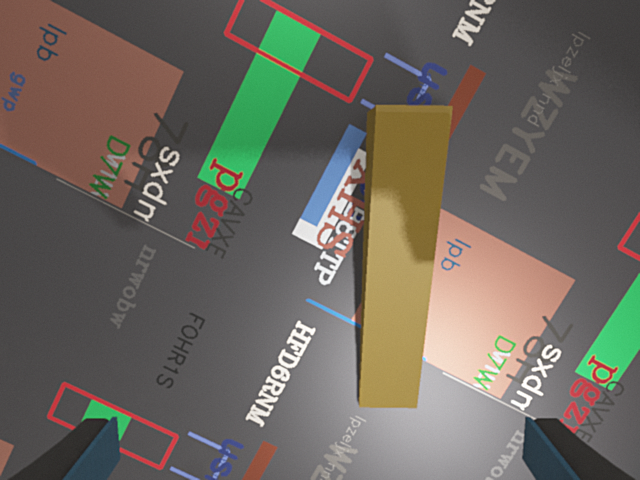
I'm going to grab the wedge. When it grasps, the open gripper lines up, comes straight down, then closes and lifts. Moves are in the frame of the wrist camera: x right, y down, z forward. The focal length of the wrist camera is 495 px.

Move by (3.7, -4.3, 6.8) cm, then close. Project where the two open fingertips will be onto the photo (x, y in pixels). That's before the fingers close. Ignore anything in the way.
(295, 247) and (548, 247)

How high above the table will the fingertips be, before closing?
0.7 cm

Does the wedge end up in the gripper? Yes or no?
Yes

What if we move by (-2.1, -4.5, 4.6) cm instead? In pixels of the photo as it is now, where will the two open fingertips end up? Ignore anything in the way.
(110, 243) and (399, 242)
